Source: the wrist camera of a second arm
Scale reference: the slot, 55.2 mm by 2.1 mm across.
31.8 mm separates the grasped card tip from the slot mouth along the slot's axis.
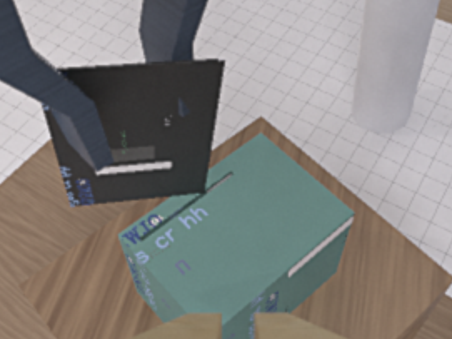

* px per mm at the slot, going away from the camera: 1.8
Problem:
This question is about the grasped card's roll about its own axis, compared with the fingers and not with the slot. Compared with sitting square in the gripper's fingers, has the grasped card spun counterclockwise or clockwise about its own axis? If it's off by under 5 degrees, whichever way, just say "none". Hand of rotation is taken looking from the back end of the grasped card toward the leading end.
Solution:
clockwise
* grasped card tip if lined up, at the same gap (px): (183, 164)
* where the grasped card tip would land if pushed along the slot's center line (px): (148, 237)
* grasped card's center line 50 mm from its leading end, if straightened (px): (119, 119)
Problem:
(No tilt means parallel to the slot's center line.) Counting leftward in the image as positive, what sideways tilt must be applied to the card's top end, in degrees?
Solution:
5°
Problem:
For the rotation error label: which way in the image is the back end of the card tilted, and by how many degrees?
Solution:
Right, 5°
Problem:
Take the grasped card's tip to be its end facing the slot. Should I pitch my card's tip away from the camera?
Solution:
No.
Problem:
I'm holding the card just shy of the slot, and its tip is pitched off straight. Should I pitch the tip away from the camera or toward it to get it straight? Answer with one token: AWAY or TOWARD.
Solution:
TOWARD
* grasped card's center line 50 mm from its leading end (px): (135, 133)
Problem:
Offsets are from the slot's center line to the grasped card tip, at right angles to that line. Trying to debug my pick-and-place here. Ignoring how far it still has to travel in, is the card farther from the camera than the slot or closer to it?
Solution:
Closer
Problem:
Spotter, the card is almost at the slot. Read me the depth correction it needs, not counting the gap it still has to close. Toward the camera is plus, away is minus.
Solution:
-13.0 mm
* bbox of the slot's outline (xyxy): [139, 171, 233, 240]
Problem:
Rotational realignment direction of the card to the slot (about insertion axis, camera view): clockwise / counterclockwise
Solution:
counterclockwise
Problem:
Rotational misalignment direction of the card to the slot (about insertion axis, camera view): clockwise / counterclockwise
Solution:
clockwise
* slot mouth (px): (188, 204)
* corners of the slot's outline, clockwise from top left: (139, 237), (230, 171), (233, 173), (142, 240)
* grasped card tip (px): (139, 199)
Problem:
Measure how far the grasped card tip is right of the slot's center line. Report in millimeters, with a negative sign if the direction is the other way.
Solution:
-20.4
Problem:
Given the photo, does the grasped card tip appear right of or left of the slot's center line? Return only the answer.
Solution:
left
